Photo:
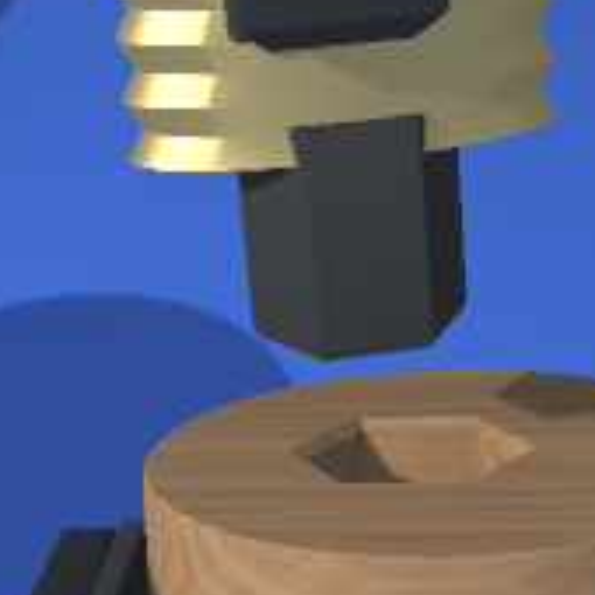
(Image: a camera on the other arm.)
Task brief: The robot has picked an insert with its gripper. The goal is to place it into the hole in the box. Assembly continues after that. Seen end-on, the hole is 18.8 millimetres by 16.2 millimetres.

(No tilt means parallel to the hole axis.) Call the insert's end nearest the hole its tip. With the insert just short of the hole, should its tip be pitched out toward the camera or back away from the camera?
Out toward the camera
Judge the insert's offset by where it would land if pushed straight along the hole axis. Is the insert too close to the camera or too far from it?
Too close
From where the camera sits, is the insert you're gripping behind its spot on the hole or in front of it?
In front
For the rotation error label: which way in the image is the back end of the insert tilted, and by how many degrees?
Left, 2°
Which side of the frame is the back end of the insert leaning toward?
Left
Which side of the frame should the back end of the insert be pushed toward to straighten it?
Right
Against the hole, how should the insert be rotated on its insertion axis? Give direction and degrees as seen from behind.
Clockwise 14°
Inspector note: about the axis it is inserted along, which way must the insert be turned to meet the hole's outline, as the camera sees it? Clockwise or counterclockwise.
clockwise
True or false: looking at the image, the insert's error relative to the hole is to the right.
False
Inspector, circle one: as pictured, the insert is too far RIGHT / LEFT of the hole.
Left
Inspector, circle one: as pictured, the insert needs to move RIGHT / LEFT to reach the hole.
Right
